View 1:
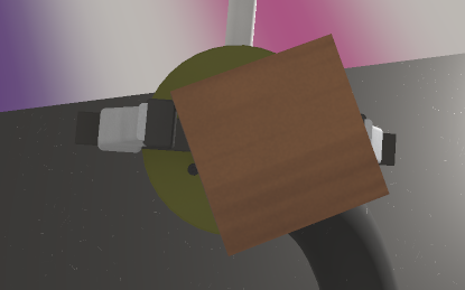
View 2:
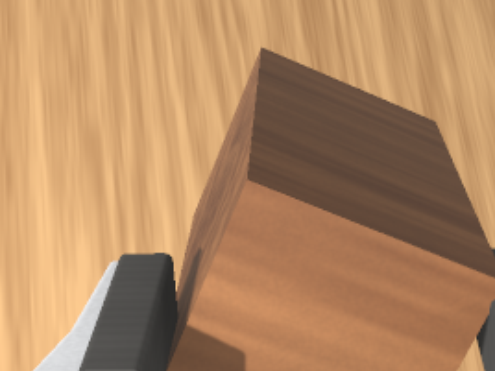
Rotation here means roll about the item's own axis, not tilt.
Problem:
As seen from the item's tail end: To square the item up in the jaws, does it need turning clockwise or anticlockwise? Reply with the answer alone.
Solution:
anticlockwise

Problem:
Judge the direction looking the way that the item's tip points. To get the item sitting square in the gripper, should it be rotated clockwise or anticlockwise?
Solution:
anticlockwise

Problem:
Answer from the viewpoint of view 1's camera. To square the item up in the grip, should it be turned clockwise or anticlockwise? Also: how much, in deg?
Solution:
24° clockwise
